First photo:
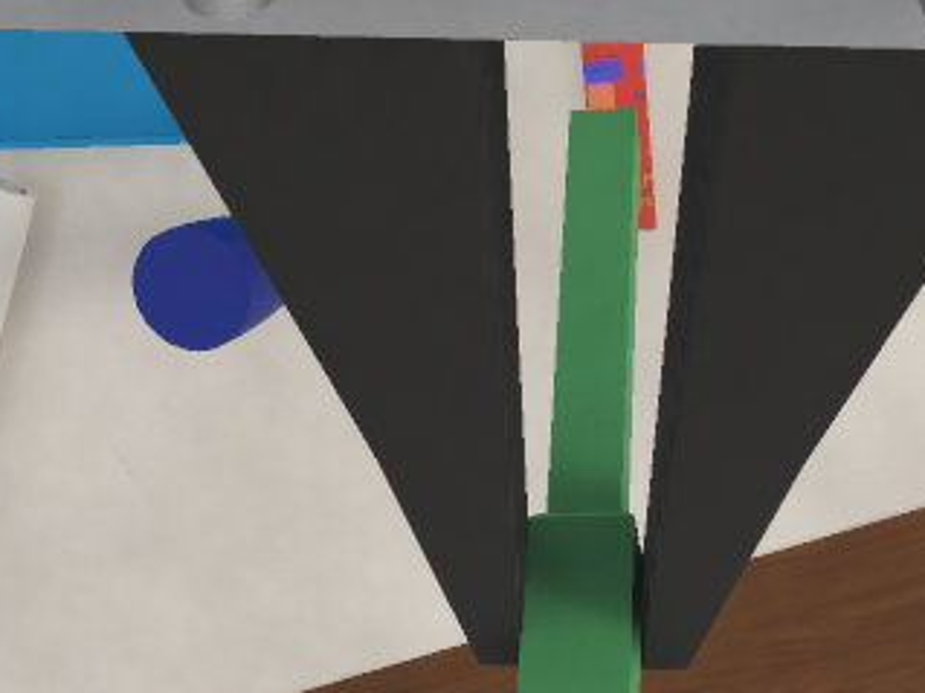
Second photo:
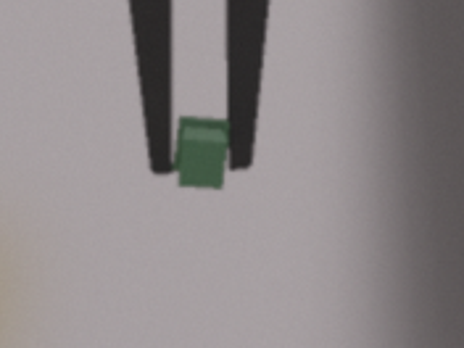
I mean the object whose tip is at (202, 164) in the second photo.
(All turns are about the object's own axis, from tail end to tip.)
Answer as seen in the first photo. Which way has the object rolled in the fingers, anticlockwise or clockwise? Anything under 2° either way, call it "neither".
Anticlockwise
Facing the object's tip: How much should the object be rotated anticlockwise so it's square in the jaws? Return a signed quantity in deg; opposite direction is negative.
+7
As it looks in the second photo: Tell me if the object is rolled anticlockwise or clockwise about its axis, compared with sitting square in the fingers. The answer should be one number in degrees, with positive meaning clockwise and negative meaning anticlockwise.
+7
